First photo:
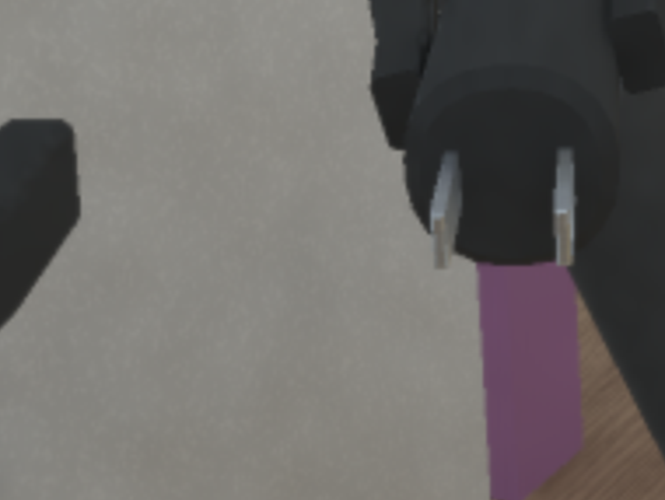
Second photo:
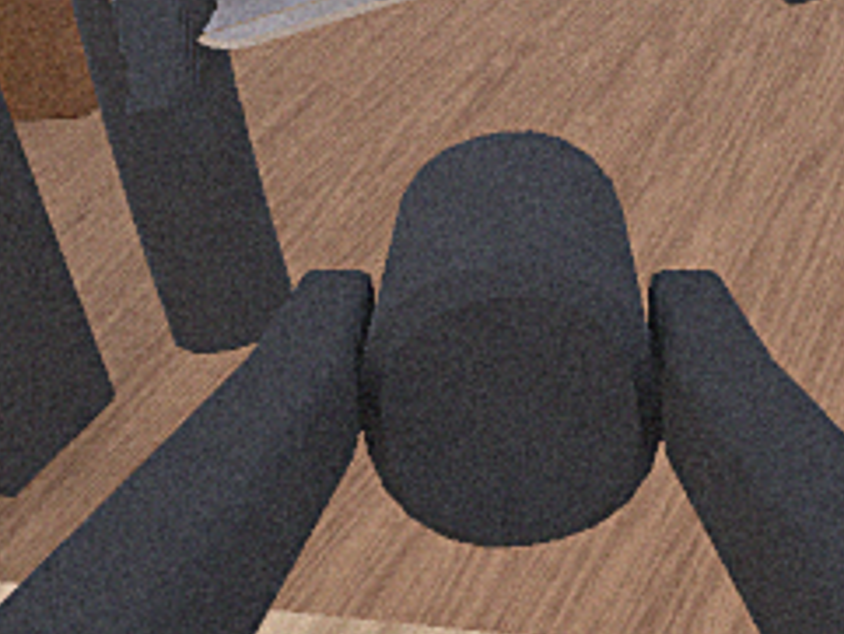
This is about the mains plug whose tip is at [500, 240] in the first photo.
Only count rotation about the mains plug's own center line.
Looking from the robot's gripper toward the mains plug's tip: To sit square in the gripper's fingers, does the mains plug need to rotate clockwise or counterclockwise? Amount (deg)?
clockwise, 12.2°

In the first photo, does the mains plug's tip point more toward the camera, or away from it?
toward

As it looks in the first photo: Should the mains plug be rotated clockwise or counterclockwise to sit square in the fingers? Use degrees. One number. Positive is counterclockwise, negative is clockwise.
12.2

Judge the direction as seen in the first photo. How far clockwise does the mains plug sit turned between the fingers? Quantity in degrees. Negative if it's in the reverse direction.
12.2
